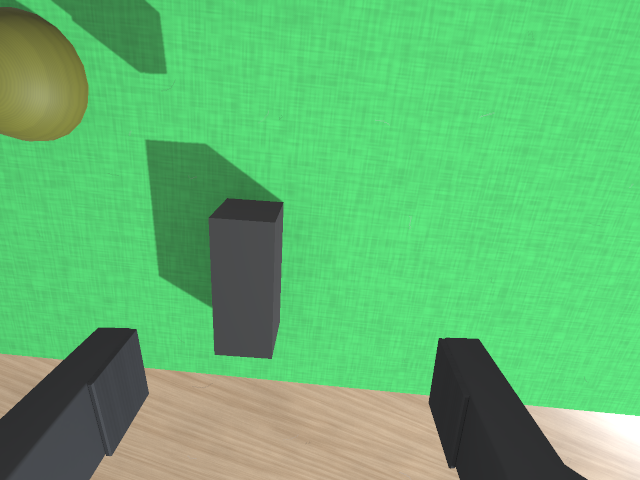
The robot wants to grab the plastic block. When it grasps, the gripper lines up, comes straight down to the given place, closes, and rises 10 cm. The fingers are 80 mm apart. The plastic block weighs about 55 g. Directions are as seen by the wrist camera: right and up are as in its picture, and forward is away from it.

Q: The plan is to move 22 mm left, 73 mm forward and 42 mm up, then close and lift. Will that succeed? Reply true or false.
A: true

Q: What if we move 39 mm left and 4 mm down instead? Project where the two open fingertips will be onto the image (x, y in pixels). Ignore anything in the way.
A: (3, 375) and (291, 385)
